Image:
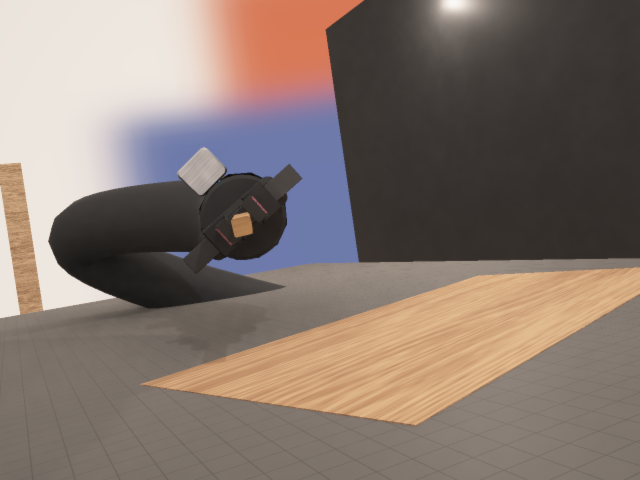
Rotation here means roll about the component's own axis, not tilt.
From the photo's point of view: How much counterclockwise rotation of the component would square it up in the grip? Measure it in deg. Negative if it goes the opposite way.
29
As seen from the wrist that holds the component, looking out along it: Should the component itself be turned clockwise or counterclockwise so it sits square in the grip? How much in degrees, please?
29° clockwise
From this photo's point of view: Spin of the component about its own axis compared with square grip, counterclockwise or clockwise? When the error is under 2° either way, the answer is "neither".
clockwise
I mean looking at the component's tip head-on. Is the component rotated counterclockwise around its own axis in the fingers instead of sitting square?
no
